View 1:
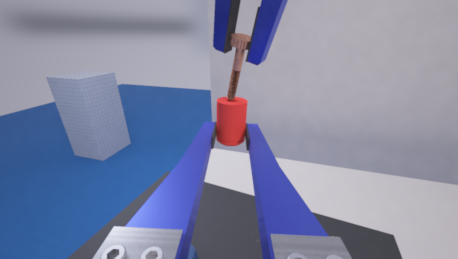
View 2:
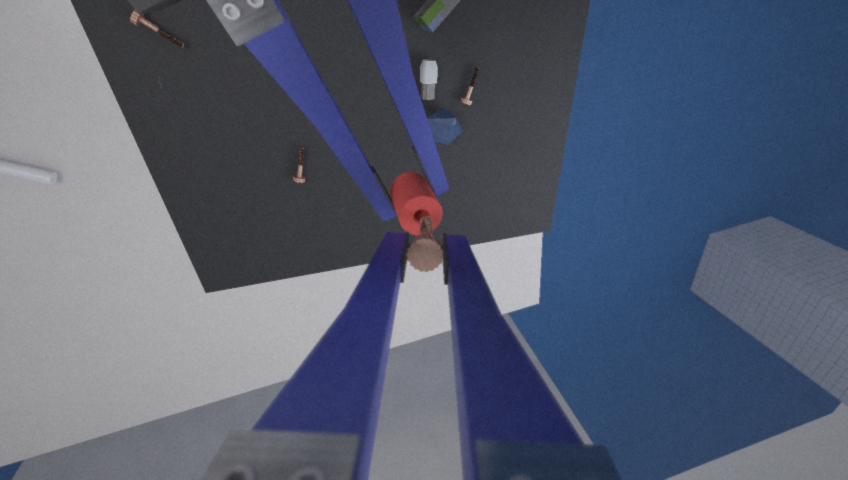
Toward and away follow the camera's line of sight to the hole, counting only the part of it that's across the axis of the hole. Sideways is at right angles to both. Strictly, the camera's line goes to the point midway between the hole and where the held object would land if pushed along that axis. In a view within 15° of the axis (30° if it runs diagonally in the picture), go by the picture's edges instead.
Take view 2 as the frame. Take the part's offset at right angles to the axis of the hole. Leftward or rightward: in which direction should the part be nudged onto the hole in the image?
Leftward
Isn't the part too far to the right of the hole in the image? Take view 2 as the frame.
Yes
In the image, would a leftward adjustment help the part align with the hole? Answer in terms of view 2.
Yes
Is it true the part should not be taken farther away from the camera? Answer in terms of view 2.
Yes
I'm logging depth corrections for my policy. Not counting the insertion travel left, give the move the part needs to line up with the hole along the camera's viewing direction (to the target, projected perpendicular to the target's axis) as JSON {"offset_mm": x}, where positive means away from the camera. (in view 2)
{"offset_mm": -3.1}
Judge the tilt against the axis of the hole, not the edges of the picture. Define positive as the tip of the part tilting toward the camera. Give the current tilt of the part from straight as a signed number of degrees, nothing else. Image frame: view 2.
-16.4
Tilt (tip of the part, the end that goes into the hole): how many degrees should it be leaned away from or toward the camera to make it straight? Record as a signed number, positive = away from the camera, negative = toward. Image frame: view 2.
-16.4°
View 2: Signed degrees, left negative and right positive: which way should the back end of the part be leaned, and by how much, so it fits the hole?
+8.5°
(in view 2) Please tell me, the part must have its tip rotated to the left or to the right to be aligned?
To the left.
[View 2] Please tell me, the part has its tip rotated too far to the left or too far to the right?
Too far to the right.
